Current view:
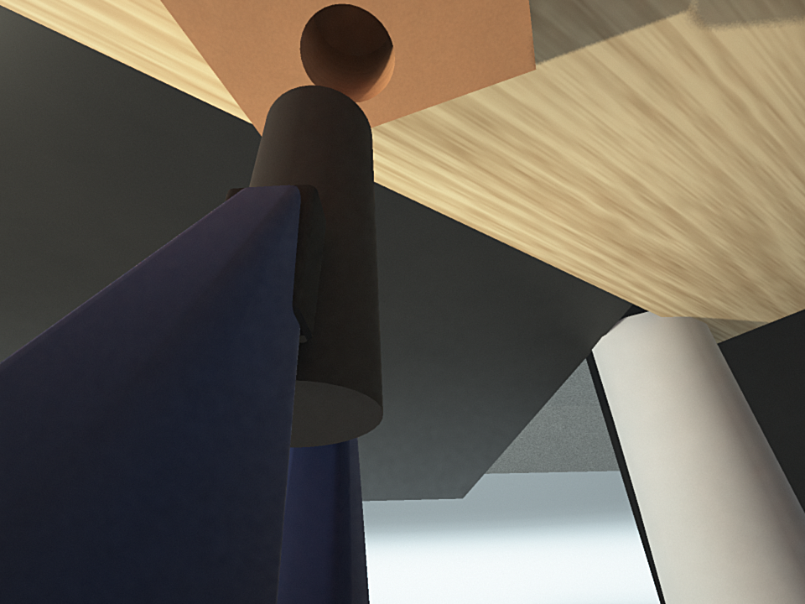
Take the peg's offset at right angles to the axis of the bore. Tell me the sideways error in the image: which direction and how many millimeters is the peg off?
Left, 3.5 mm
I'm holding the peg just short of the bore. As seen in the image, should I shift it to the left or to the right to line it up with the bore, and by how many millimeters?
To the right, 3.5 mm
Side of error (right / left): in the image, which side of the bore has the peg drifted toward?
Left
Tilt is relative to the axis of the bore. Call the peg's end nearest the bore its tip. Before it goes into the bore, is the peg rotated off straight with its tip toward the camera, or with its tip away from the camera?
It's rotated with its tip away from the camera.
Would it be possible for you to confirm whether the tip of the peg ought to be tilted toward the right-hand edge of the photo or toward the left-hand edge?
It ought to be tilted toward the right-hand edge.
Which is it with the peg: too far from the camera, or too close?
Too far from the camera, 1.1 mm.
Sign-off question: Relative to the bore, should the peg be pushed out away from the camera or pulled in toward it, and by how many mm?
In toward the camera, 1.1 mm
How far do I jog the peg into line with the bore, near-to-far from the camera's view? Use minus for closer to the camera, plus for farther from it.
-1.1 mm
